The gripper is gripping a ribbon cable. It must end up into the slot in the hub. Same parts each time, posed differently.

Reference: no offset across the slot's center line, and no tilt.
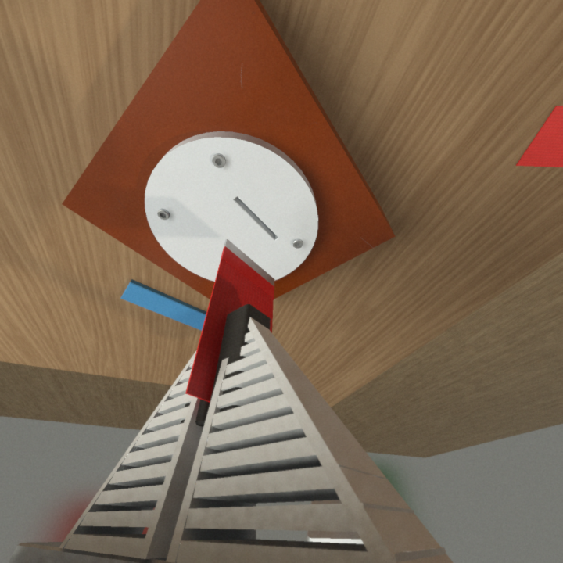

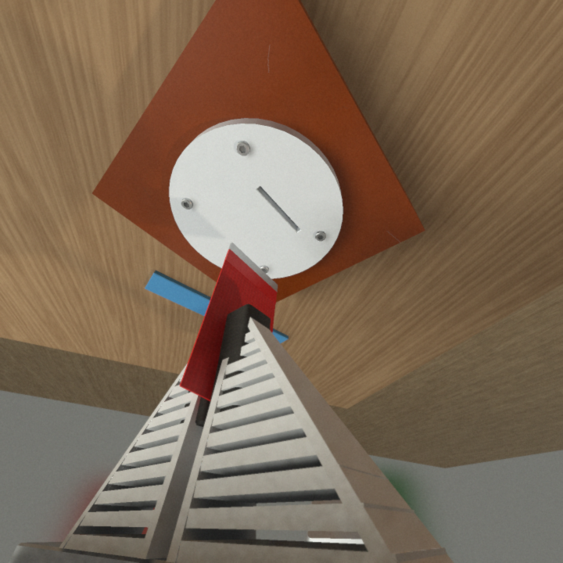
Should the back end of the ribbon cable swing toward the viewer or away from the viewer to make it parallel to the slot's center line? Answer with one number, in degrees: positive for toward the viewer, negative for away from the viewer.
-4
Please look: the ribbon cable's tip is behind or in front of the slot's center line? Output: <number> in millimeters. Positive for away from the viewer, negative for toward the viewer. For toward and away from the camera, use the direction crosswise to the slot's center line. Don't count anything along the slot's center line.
7.0
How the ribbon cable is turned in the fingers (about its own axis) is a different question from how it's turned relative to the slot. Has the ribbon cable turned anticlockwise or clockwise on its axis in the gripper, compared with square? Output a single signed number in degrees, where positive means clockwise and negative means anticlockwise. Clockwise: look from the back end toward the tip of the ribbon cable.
0
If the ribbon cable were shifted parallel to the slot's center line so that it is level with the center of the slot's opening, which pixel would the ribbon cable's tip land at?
(265, 221)

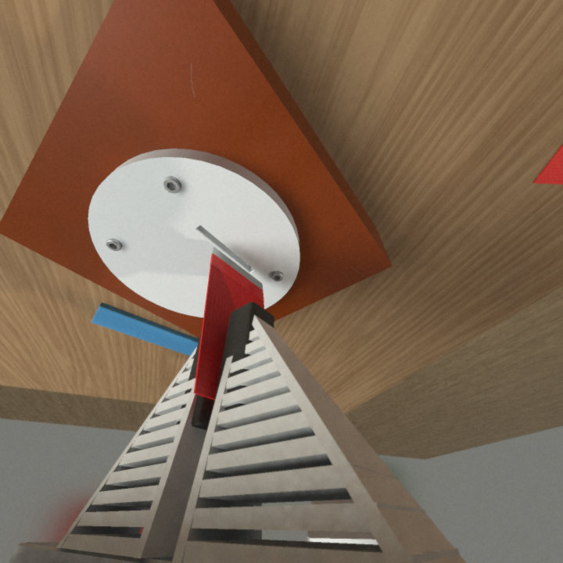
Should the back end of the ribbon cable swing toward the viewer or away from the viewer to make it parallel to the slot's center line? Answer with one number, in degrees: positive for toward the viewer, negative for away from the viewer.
-6
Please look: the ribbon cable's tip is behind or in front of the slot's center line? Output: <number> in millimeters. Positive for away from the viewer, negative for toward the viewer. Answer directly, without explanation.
3.9
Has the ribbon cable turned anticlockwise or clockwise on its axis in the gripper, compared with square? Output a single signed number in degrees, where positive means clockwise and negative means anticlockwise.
0
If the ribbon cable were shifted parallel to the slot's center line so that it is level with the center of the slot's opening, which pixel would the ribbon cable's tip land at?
(240, 261)

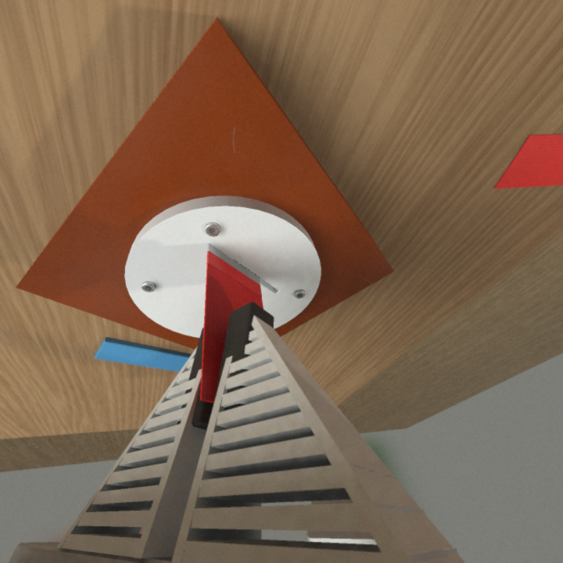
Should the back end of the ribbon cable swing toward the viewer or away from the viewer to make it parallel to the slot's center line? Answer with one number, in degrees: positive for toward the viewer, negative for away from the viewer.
0
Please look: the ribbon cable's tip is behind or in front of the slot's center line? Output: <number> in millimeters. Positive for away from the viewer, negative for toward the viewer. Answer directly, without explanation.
-9.8
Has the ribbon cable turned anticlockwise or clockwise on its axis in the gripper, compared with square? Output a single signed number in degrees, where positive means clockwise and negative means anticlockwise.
0
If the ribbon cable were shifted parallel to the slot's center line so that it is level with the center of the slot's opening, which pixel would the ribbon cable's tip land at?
(235, 262)

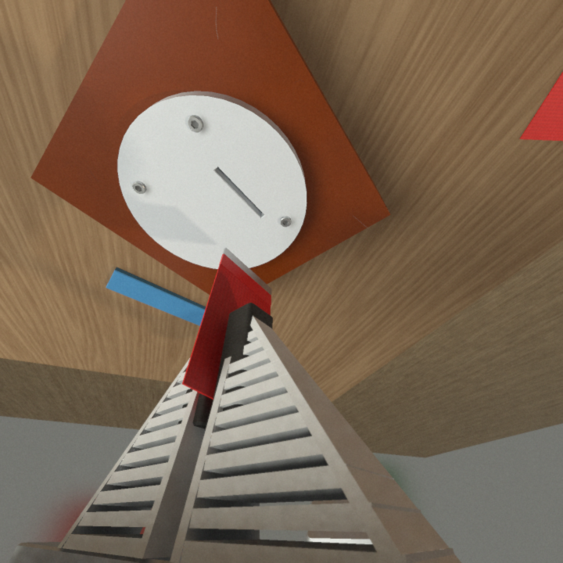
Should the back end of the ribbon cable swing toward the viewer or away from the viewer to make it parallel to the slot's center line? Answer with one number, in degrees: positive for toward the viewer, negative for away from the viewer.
-7
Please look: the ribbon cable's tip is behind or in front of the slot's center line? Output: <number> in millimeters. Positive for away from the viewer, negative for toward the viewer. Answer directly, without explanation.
14.3
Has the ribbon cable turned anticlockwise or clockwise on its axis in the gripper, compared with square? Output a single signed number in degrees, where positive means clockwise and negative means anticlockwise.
0
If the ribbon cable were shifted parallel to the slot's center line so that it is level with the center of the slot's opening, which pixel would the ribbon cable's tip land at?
(255, 227)

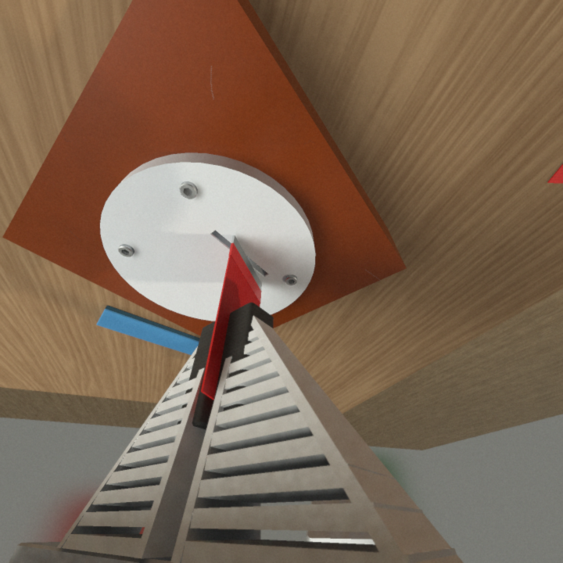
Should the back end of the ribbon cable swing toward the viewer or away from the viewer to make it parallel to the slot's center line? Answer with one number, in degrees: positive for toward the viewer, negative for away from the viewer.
-1
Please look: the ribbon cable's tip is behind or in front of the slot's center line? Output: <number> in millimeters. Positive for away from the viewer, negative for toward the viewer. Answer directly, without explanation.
2.3
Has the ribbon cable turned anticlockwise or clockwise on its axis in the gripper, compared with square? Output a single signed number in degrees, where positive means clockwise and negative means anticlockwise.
21
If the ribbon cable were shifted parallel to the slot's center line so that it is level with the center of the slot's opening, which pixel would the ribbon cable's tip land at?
(248, 261)

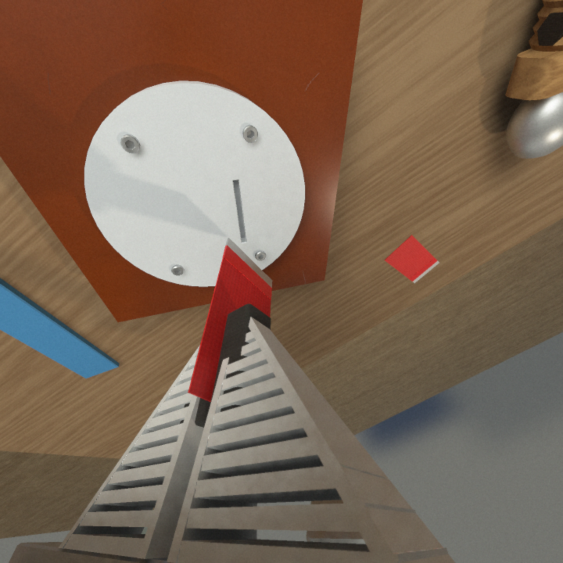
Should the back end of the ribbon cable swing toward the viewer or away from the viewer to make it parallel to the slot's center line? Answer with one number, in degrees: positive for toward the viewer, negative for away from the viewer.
1
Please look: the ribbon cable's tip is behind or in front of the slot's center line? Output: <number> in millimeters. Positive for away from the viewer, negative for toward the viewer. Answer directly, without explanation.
9.7
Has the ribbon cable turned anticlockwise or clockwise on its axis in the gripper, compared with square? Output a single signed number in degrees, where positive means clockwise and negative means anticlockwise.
5
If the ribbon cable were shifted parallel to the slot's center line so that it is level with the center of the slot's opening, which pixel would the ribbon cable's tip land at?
(243, 235)

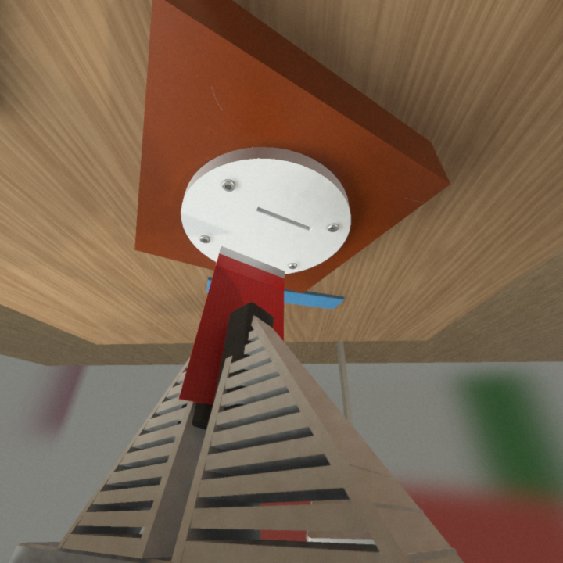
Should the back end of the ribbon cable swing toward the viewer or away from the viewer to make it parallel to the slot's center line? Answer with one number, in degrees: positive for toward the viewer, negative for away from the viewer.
-14
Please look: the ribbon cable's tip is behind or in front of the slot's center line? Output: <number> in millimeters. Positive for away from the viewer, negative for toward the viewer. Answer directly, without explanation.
-5.7
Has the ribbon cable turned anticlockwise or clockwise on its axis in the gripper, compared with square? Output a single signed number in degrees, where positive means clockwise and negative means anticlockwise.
-23
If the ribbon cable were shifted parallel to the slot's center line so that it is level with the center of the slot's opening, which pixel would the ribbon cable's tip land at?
(257, 209)
